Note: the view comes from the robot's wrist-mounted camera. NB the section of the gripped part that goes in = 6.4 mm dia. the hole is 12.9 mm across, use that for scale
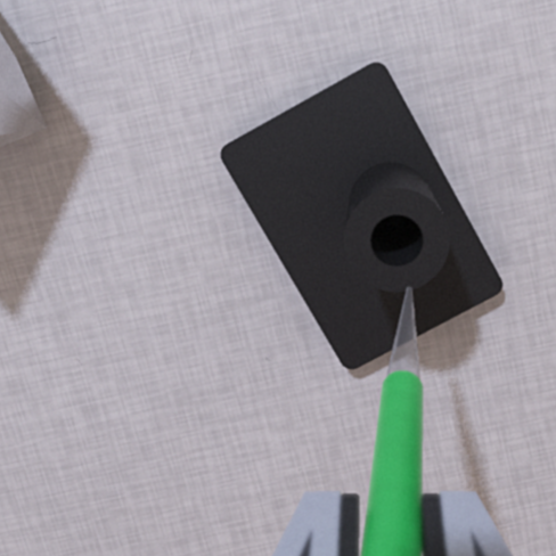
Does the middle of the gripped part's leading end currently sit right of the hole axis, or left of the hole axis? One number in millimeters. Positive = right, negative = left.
+0.9
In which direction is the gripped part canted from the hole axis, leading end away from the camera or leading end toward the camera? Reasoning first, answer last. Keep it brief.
Leading end at (409, 288)
50 mm back along its center line: (401, 399)
If it were straight, that would be at (427, 381)
The difference has a component of 14.6 px away from the camera
At about 5.68 px/mm, that's 14.6 / 5.68 = 2.6 mm
Its tail end leans asin(2.6 / 50) = 3° that way, so its leading end points toward the camera
Answer: toward
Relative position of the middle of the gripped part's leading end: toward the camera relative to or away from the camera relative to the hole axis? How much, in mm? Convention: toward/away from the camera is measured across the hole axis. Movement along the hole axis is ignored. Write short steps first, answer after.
Leading end at (409, 288), hole at (396, 240)
Gap along the axis ≈ 6.4 mm
Pushed straight in, it lands at (407, 281)
Its miss has a component of 41.7 px away from the camera
Scale that way ≈ 3.97 px/mm
Offset = 41.7 / 3.97 = 10.5 mm
Answer: 10.5 mm away
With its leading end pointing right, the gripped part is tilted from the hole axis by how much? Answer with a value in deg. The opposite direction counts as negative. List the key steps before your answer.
Leading end at (409, 288)
50 mm back along its center line: (401, 399)
If it were straight, that would be at (427, 381)
The difference has a component of 28.0 px left
At about 6.02 px/mm, that's 28.0 / 6.02 = 4.7 mm
Its tail end leans asin(4.7 / 50) = 5° that way, so its leading end points right
Answer: +5
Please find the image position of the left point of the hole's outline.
(370, 245)
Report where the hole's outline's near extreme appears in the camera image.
(392, 215)
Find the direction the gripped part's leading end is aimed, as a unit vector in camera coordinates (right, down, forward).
[0.08, -0.21, 0.97]
